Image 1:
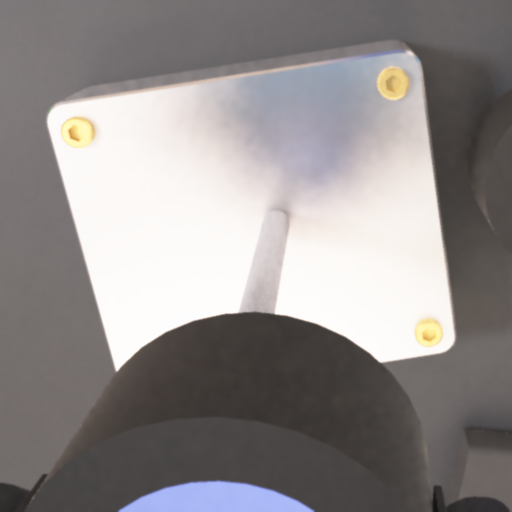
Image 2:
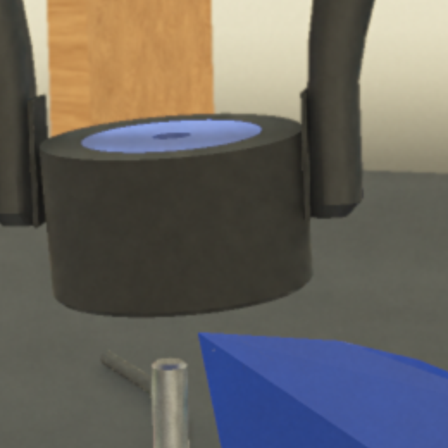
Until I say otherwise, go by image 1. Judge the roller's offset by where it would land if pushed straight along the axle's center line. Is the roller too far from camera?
Yes

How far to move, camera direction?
4.1 mm toward the camera.

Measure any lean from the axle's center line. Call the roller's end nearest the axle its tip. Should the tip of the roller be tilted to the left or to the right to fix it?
The tip should be tilted to the left.

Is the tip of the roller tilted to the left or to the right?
The tip is tilted to the right.

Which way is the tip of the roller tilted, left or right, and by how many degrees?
Right, 3 degrees

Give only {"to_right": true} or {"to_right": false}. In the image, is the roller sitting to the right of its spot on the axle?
{"to_right": true}
